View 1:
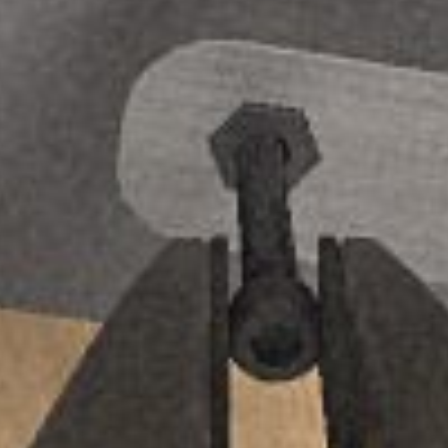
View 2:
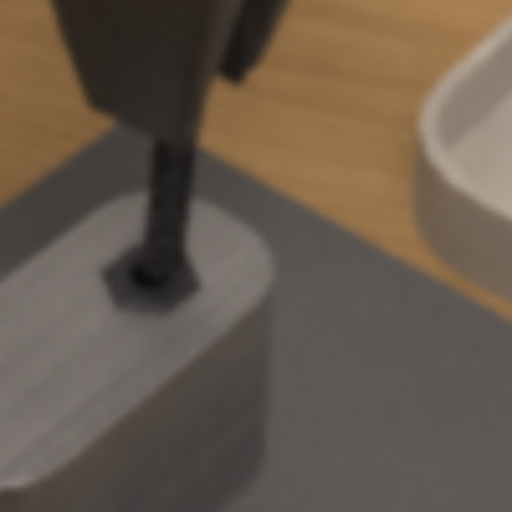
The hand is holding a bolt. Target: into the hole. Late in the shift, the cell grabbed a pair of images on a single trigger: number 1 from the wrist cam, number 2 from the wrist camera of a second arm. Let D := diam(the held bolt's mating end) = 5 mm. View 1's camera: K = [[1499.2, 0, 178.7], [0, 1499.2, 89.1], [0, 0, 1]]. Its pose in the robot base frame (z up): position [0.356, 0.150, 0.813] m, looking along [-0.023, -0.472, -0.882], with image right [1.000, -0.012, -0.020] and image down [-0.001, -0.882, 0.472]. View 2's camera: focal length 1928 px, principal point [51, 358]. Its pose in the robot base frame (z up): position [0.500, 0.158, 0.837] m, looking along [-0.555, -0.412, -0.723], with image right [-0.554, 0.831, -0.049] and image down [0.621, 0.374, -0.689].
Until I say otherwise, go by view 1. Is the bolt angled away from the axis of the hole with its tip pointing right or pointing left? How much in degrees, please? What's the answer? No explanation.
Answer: 1° left

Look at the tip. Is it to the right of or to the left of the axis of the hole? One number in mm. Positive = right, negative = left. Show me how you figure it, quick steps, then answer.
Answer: Tip at [258, 151], hole at [264, 154]
Gap along the axis ≈ 1.6 mm
Pushed straight in, it lands at [257, 144]
Its miss has a component of 6.5 px left
Scale that way ≈ 9.7 px/mm
Offset = 6.5 / 9.7 = 0.7 mm
Answer: -0.7

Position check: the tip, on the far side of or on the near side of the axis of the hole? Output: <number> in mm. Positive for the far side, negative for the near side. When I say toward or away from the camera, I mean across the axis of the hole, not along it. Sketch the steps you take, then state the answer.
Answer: View 1: tip at [258, 151], hole at [264, 154]
View 2: tip at [162, 264], hole at [150, 274]
Let g be the gap along the axis, d the offset away from view 1's camera, and s the offset to the right in view 1
s ≈ -0.7 mm
In view 1 it looks -0.3 mm out along the axis: 0.51 g + 0.86 d = -0.3
In view 2 it looks 1.1 mm out along the axis: 0.72 g + 0.33 d - 0.61 s = 1.1
Solving: g = 1.5 mm, d = -1.2 mm
Answer: -1.2

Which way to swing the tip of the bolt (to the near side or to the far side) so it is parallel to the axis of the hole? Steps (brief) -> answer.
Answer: Tip at [258, 151]
30 mm back along its center line: [272, 303]
If it were straight, that would be at [267, 332]
The difference has a component of 27.7 px to the near side
At about 9.63 px/mm, that's 27.7 / 9.63 = 2.9 mm
Its back end leans asin(2.9 / 30) = 6° that way, so its tip points to the far side
Answer: near side
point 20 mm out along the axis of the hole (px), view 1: [271, 265]
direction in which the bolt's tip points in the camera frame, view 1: [0.01, -0.38, 0.92]
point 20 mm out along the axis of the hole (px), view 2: [148, 142]
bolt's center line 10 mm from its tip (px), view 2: [168, 204]
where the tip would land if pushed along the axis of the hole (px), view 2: [162, 274]

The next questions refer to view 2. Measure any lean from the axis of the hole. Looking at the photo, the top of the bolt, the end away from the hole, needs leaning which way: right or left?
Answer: left

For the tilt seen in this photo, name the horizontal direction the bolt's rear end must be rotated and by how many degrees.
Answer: Left, 4°
